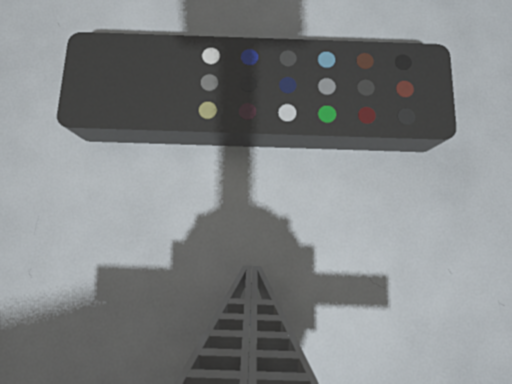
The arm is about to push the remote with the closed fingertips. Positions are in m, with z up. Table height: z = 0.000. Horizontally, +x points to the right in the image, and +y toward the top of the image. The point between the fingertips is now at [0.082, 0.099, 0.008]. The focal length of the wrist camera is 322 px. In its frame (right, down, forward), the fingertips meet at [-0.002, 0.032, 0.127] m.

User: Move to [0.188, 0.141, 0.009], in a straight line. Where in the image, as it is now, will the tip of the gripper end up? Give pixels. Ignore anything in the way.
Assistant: [507, 170]

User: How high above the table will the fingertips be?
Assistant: 0.009 m

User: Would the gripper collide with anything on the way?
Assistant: No

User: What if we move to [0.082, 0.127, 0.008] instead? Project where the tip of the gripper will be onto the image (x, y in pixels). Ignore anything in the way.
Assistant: [252, 202]
